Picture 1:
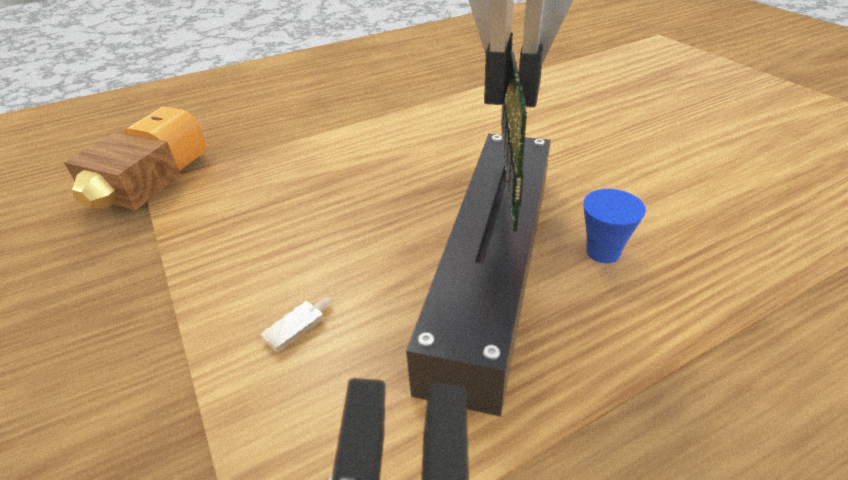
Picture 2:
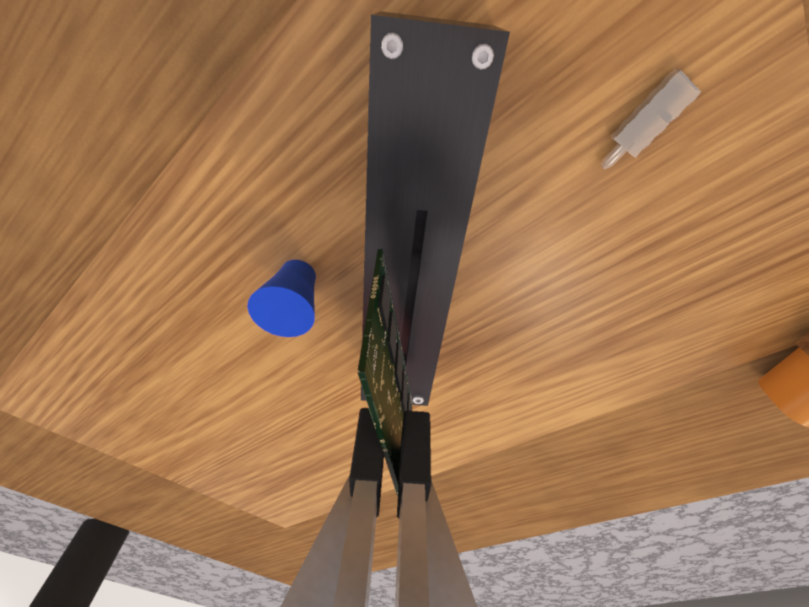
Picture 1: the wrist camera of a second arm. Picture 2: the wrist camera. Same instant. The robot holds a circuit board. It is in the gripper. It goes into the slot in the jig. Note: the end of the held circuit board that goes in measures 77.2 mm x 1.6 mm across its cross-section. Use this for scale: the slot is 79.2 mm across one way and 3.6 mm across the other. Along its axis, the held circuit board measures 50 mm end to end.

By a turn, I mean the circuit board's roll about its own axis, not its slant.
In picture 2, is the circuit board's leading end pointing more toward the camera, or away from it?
Away
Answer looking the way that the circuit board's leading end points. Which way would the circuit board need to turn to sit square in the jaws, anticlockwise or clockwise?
Clockwise
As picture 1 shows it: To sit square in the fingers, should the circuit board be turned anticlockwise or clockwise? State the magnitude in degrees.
Clockwise, 11°
